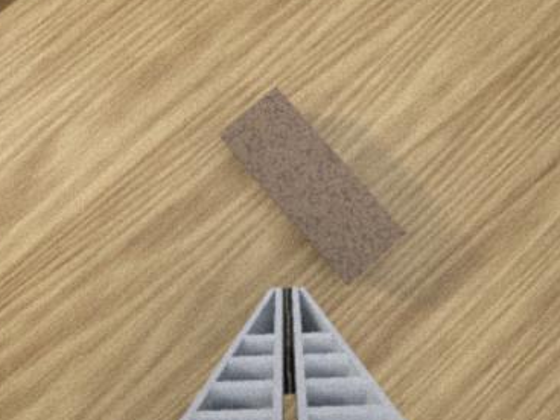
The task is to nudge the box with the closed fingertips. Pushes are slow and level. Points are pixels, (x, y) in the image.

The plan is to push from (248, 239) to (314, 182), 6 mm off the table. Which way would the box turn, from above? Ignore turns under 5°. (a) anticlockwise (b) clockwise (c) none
c
